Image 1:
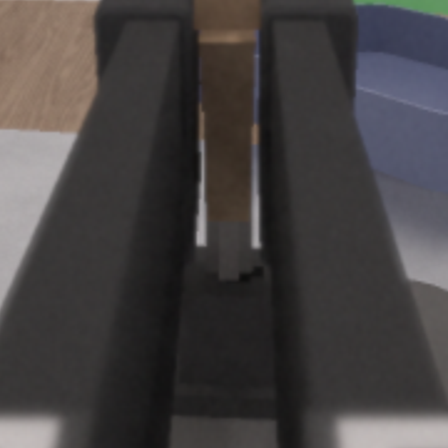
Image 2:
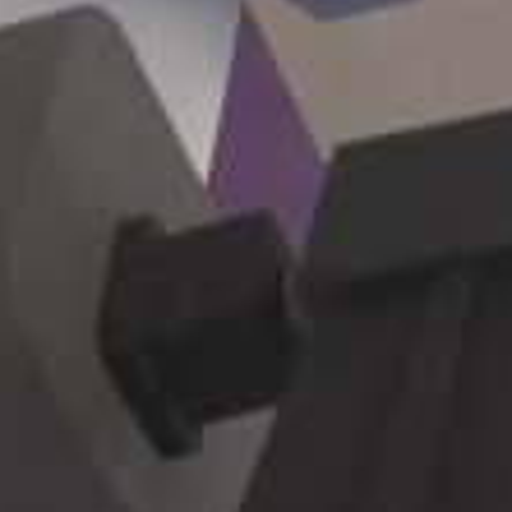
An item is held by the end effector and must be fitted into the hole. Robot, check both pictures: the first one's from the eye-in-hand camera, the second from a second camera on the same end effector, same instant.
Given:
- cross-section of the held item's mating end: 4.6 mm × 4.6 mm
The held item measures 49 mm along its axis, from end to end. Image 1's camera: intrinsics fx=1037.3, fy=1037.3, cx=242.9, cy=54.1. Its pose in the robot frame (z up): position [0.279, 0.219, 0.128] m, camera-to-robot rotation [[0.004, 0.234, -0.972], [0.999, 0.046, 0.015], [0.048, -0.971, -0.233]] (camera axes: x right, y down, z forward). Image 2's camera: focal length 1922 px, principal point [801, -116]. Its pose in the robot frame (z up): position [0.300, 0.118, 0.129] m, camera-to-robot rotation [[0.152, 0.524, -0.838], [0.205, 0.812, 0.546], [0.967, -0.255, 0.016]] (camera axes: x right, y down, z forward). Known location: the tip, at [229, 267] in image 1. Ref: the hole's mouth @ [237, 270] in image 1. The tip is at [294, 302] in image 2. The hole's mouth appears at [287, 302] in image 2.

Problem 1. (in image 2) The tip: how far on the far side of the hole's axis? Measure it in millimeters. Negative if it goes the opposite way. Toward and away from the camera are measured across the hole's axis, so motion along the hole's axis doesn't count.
-1.4
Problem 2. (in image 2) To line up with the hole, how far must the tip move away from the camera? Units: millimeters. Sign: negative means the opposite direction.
+1.4
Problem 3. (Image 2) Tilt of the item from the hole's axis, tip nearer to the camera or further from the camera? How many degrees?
8.5 deg further
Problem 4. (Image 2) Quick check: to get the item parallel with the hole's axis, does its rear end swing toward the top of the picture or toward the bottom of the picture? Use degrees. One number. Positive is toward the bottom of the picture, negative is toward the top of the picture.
-3.7
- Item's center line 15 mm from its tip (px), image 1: [228, 132]
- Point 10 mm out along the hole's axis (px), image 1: [242, 177]
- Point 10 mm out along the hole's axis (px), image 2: [408, 269]
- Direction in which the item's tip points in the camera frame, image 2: [-0.97, 0.21, 0.14]
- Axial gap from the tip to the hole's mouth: 0.9 mm
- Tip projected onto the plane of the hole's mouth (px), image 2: [283, 305]
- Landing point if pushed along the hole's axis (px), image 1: [228, 275]
